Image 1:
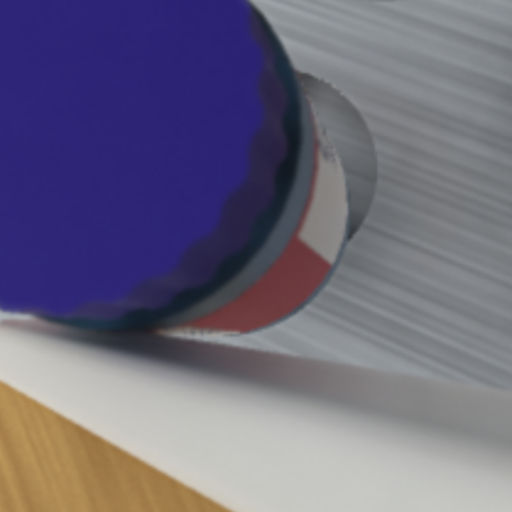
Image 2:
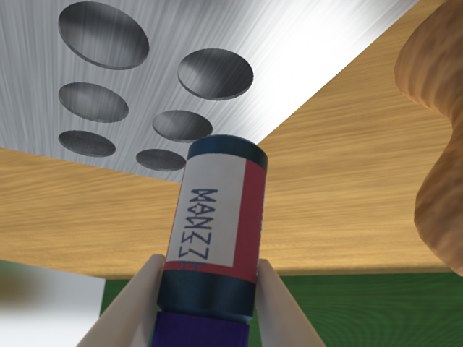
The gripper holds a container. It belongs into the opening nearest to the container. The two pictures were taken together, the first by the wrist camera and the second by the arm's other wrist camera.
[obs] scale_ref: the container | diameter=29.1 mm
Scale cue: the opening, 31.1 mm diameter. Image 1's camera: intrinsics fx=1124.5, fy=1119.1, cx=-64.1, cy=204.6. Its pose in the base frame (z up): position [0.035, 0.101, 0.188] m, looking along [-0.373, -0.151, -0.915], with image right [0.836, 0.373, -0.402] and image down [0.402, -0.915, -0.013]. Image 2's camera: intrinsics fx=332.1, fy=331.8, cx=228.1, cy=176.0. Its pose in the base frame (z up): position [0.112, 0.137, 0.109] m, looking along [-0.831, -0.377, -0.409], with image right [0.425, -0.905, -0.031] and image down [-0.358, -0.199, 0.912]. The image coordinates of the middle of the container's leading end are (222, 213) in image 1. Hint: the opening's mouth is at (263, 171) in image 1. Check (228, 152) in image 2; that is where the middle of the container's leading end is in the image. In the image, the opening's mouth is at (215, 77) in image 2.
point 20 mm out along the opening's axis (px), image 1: (243, 165)
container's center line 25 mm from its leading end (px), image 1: (179, 186)
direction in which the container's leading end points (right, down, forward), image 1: [0.40, 0.12, 0.91]
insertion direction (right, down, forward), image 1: [0.40, 0.01, 0.92]
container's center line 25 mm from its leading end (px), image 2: (218, 217)
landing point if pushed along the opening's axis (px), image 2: (231, 78)
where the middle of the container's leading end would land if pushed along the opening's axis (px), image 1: (261, 215)
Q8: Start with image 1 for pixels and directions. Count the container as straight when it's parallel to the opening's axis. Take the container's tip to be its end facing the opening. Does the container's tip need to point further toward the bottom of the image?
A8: No
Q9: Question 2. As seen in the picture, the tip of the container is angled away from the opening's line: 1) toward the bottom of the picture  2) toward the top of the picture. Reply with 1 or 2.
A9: 1
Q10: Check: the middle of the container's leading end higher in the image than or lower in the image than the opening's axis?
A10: lower
